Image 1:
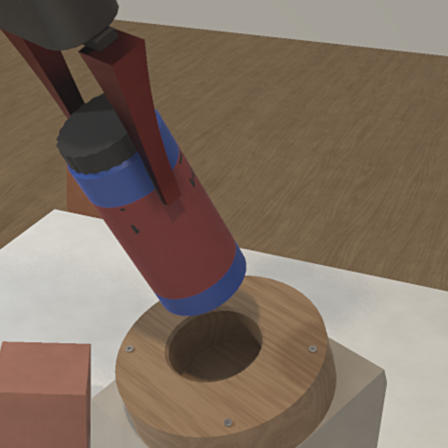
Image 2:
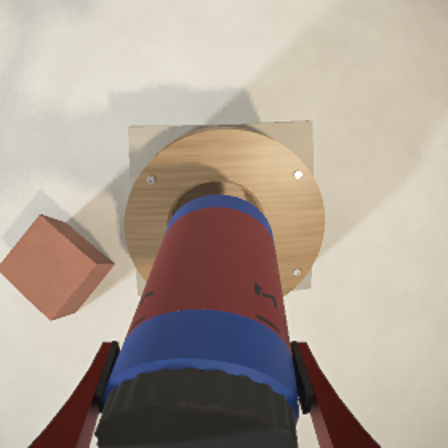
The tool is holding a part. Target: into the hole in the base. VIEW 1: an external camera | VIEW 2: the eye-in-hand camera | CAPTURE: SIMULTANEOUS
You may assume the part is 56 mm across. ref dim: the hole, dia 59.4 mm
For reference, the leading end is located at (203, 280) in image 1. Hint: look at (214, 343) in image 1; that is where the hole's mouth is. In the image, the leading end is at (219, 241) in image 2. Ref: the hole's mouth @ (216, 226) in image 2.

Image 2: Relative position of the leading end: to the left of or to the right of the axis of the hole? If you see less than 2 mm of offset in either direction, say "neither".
neither
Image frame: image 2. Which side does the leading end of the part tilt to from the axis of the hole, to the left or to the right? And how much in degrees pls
5° right
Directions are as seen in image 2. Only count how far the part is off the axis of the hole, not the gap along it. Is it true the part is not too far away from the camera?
Yes
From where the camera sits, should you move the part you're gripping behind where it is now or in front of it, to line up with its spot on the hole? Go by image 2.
Behind
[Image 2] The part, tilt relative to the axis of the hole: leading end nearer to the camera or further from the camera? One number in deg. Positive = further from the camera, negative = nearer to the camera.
-9
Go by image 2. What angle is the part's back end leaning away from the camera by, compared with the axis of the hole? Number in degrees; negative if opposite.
9
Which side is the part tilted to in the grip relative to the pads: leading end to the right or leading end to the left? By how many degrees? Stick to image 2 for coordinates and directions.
5° right
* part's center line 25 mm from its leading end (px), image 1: (185, 253)
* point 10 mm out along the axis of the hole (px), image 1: (210, 332)
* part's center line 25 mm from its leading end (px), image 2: (216, 266)
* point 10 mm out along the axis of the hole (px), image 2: (216, 231)
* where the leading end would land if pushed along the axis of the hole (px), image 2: (216, 216)
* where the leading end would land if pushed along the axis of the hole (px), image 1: (222, 336)
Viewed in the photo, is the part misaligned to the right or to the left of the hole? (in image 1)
Right
